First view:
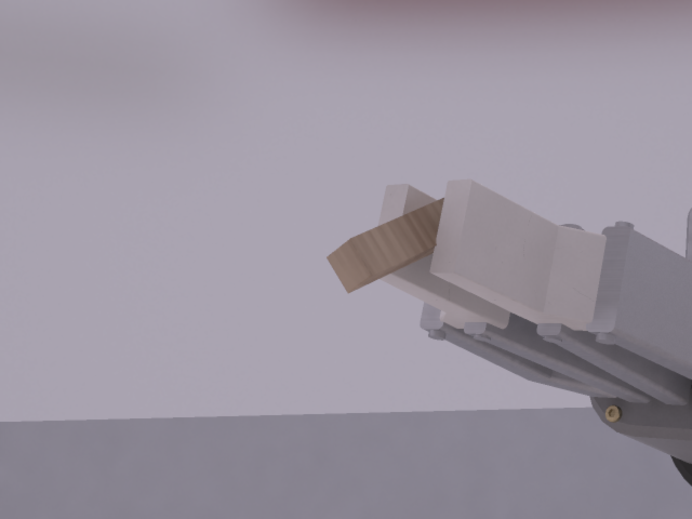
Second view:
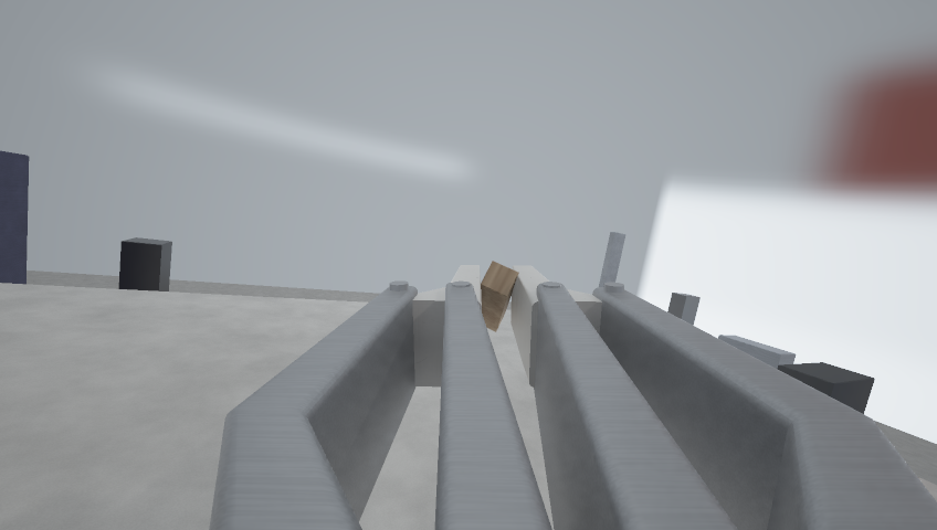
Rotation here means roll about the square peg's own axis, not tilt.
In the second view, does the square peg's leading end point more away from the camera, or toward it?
Away
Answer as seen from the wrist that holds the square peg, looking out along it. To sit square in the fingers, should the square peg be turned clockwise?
No
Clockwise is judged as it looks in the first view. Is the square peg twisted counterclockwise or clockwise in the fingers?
Counterclockwise
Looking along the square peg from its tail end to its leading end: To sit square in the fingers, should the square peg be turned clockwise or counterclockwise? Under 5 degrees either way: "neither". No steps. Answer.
Counterclockwise
